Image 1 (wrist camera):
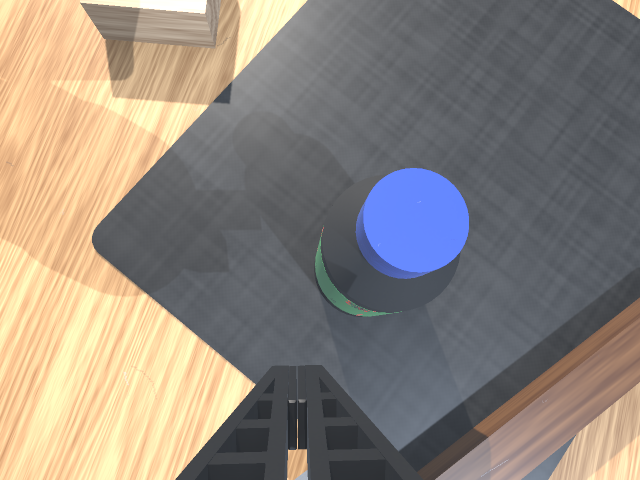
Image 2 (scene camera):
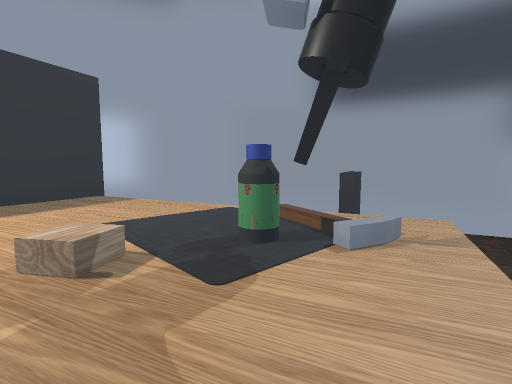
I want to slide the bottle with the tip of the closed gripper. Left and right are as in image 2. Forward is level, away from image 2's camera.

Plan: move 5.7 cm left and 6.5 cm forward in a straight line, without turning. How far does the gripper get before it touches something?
About 3.3 cm
